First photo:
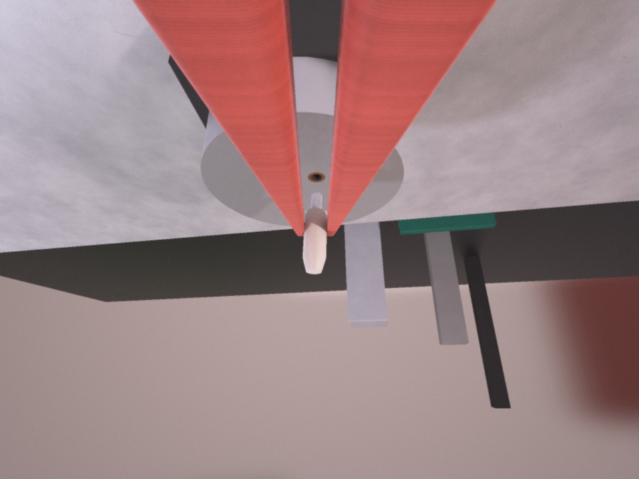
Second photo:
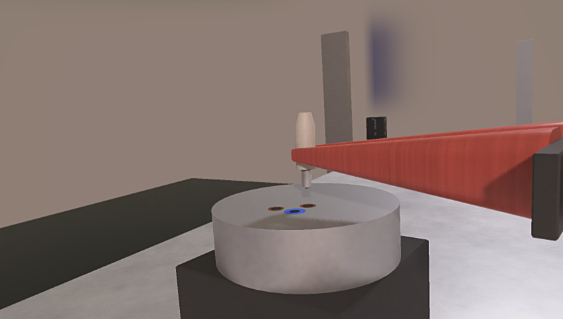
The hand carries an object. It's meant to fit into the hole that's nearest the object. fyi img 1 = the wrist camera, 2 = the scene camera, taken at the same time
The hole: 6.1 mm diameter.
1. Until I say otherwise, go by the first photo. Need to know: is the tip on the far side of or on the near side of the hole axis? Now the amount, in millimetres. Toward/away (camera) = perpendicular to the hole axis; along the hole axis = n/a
far side, 0.1 mm
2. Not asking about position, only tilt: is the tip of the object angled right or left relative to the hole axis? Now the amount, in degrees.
right, 2°
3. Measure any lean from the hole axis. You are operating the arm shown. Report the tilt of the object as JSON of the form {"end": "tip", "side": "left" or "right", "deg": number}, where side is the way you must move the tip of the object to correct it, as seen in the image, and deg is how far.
{"end": "tip", "side": "left", "deg": 2}
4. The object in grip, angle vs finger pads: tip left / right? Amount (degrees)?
right, 2°
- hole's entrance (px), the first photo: x=316, y=177
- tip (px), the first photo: x=316, y=194
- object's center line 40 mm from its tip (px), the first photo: x=313, y=268
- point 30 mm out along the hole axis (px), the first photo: x=316, y=228
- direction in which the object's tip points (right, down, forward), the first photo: [0.03, -0.93, 0.38]
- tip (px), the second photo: x=306, y=187
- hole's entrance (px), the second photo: x=307, y=205
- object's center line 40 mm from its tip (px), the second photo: x=304, y=115
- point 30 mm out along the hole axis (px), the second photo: x=305, y=152
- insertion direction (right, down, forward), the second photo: [0.06, 0.99, 0.13]
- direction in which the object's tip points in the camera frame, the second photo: [0.03, 0.99, 0.10]
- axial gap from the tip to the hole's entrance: 10.2 mm
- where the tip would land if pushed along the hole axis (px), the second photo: x=307, y=205
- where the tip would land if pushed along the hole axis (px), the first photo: x=316, y=177
